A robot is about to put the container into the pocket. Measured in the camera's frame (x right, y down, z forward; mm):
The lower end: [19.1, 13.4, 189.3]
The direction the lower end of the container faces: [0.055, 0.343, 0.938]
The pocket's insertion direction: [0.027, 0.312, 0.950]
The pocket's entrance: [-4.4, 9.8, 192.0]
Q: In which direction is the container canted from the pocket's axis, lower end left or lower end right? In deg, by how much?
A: 2 degrees right

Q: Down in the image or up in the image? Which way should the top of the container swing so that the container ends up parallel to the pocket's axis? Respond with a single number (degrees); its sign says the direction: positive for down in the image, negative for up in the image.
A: 2

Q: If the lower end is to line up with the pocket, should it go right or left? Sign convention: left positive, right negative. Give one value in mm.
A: 23.6

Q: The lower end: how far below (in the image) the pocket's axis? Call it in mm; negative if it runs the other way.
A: 4.3
